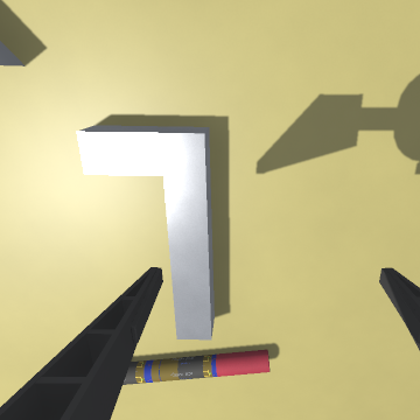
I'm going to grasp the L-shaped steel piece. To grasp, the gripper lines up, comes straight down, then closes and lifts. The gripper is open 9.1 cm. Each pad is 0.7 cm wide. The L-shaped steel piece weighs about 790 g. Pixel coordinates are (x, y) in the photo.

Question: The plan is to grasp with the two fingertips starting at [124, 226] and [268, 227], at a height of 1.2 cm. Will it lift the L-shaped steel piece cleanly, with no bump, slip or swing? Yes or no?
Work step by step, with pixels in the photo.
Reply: Way in: clear.
The fingers overlap it by 1.1 cm from their tips.
Width at the pads: 2.3 cm
Once gripped, the pads press on it head-on.
Weight: about 790 g
Center of mass: [177, 221], 0.9 cm horizontally from the middle of where it's gripped
The pads can hold that.
Answer: Yes
